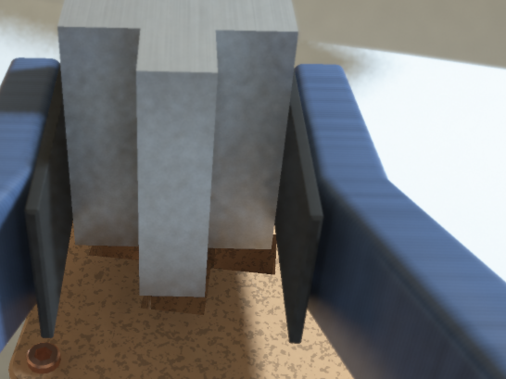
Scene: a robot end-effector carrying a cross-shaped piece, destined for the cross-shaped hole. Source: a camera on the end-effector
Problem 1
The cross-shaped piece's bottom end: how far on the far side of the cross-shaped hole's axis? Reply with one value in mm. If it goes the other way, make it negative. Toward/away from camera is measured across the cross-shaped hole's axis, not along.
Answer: -4.2

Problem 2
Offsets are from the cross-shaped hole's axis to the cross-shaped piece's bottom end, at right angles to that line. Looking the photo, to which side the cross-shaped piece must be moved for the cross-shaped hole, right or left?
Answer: Right

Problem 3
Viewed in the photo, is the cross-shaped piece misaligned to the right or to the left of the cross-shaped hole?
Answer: Left

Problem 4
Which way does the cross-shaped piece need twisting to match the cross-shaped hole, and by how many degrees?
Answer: Clockwise, 7°

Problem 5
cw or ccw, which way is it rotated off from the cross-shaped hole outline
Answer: ccw

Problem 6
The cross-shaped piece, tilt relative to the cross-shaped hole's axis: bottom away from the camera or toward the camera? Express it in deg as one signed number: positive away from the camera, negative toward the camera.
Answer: 0
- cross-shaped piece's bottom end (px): [173, 227]
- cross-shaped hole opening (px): [184, 244]
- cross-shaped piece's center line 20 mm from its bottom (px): [175, 133]
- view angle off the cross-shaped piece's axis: 49°
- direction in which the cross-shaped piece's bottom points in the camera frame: [-0.02, 0.77, 0.63]

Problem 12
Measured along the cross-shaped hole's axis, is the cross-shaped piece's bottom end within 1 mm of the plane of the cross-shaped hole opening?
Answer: no
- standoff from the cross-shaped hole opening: 8.0 mm
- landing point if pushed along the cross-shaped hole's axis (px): [172, 259]
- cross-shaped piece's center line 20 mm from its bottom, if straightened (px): [175, 133]
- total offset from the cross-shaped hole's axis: 4.7 mm
